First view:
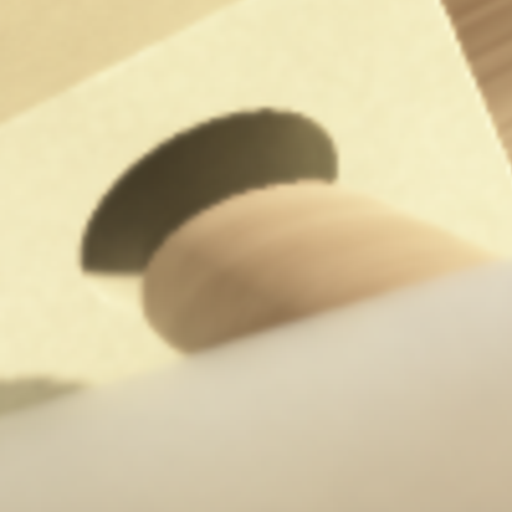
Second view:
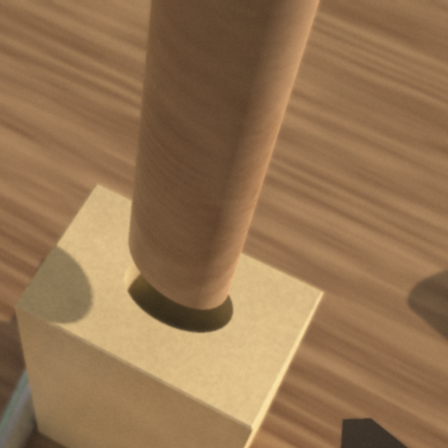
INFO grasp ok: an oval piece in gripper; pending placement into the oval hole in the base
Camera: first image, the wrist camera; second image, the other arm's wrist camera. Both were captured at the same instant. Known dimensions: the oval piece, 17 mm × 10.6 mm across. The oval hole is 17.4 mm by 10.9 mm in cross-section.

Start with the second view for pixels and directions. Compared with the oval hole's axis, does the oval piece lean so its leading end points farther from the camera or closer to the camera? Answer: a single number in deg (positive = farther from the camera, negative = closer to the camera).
-1
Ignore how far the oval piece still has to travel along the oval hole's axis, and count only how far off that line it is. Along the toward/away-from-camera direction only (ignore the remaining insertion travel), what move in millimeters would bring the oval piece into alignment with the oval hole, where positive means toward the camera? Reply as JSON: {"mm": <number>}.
{"mm": -1.0}
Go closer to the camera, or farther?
Farther.
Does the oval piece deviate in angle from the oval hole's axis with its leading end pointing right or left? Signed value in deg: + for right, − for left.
-1
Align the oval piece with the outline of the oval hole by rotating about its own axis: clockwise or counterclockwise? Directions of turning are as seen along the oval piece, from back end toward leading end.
Counterclockwise
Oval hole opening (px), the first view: (211, 209)
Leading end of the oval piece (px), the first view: (281, 273)
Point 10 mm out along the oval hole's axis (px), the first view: (269, 247)
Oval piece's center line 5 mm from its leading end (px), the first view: (312, 291)
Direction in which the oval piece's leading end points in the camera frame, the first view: [-0.53, -0.11, 0.84]
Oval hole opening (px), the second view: (178, 293)
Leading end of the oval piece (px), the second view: (178, 262)
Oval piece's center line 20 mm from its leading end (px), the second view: (194, 180)
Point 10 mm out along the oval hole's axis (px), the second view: (183, 262)
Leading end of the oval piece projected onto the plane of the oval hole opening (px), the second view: (172, 298)
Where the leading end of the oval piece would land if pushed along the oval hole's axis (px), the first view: (213, 228)
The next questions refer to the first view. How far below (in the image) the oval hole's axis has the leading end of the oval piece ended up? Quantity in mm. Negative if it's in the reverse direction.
1.2
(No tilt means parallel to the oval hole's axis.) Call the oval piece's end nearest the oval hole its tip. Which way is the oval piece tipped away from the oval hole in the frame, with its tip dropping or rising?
dropping
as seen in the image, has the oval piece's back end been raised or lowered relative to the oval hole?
it's been raised.
